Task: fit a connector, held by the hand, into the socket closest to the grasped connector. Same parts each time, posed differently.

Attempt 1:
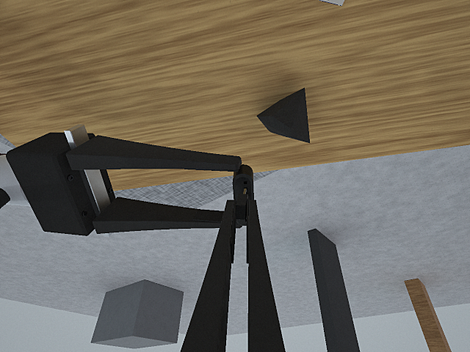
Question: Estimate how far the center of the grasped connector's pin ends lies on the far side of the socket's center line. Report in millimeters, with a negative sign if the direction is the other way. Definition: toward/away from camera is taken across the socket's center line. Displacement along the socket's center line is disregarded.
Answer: 2

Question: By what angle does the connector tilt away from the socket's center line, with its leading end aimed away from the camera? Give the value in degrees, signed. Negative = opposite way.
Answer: 0

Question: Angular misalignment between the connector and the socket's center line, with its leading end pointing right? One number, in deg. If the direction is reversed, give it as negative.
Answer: 6

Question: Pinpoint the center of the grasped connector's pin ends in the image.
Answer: [245, 192]

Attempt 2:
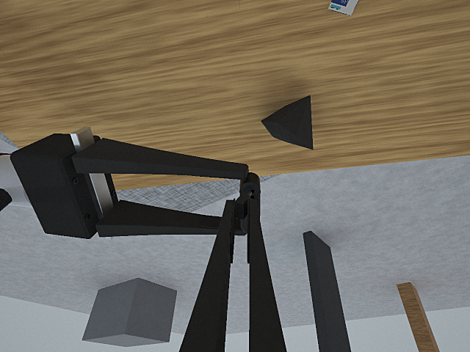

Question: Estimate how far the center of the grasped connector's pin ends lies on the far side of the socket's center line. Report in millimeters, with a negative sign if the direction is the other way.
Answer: -1

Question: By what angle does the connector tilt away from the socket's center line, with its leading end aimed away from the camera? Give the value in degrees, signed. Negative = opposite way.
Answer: 9

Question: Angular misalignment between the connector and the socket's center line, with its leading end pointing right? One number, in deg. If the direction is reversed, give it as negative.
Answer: 19

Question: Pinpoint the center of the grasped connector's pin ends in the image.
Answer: [250, 196]

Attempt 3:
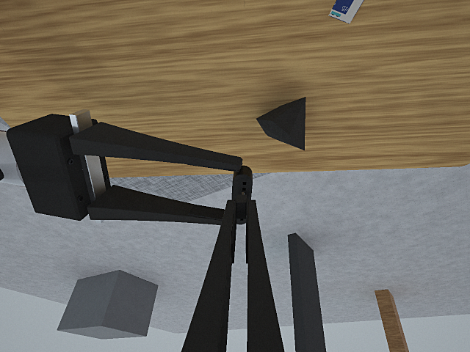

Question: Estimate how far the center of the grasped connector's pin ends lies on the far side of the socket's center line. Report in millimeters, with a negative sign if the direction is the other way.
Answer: 1

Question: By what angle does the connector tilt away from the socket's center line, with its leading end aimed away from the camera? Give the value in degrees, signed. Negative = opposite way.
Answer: 11

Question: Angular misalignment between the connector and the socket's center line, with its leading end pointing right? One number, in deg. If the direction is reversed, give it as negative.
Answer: 2

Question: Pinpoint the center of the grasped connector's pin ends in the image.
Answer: [243, 196]
